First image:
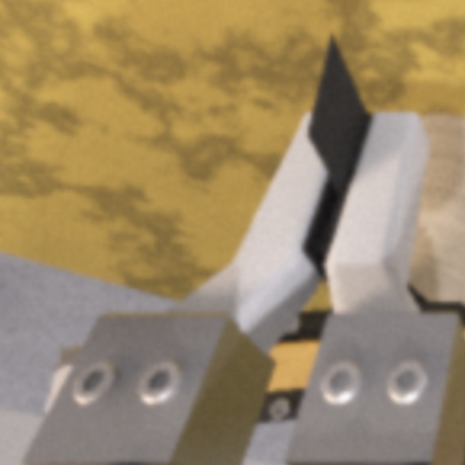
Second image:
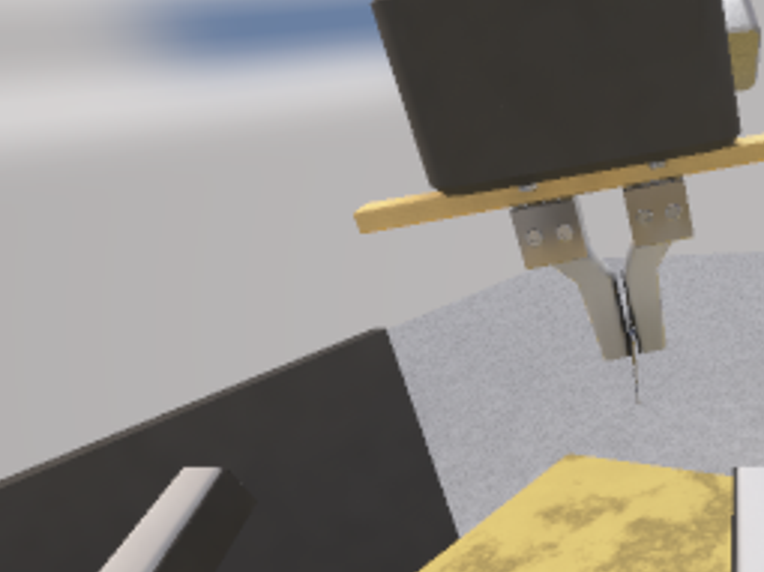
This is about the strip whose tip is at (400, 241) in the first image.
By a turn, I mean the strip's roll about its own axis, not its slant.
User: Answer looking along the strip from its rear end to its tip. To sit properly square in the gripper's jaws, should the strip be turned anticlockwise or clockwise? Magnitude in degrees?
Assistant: clockwise, 8 degrees

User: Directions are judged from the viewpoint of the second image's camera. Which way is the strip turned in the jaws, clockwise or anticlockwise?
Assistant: clockwise

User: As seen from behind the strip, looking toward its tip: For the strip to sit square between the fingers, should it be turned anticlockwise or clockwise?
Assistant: clockwise
